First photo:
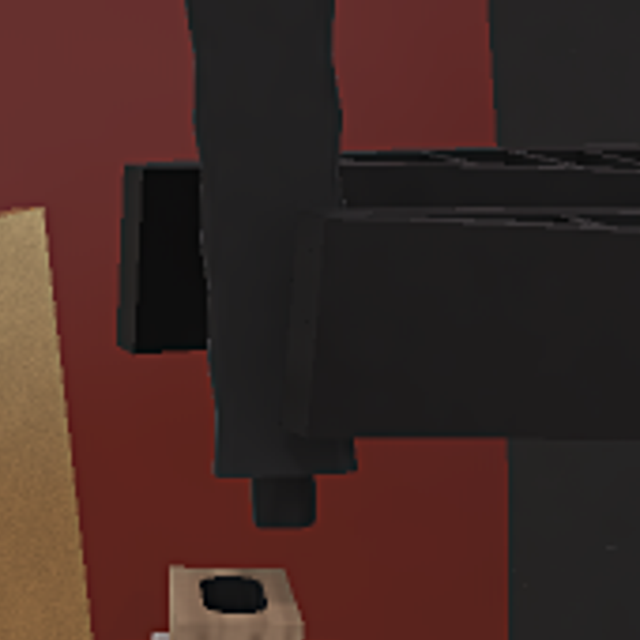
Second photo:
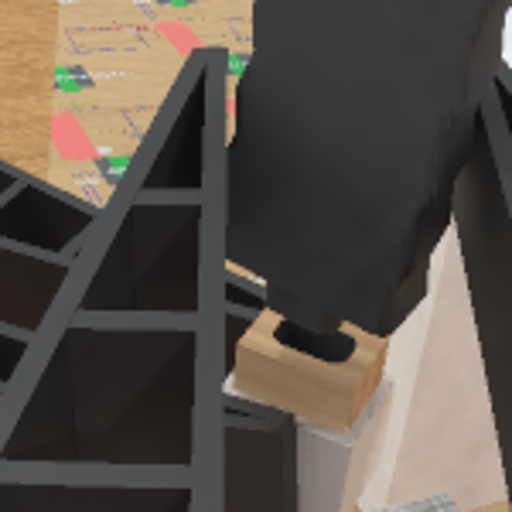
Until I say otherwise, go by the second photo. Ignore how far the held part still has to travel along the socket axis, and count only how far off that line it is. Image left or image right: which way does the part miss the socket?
Image left
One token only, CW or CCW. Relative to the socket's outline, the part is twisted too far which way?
CW
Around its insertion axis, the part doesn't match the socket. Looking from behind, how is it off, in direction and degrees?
Clockwise by 4°
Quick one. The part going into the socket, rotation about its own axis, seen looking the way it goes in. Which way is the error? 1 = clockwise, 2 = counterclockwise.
1
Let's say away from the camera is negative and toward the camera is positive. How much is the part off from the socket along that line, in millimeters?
+4 mm
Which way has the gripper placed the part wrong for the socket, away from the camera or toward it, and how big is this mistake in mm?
Toward the camera, 4 mm.
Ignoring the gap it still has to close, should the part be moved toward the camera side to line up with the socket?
No
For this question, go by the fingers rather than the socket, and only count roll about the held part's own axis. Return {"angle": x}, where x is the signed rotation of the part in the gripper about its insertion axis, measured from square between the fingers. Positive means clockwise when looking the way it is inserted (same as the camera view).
{"angle": 31}
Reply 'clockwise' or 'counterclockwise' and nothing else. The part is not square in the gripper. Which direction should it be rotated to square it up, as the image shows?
counterclockwise
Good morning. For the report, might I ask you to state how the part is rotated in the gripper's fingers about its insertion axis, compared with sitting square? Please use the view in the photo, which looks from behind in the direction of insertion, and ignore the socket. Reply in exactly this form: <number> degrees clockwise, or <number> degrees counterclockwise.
31 degrees clockwise
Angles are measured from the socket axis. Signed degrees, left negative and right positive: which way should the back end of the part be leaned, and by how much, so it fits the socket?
-6°
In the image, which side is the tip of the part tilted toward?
Left
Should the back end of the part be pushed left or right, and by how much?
Left, 6°
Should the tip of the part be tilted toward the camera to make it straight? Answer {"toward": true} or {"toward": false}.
{"toward": false}
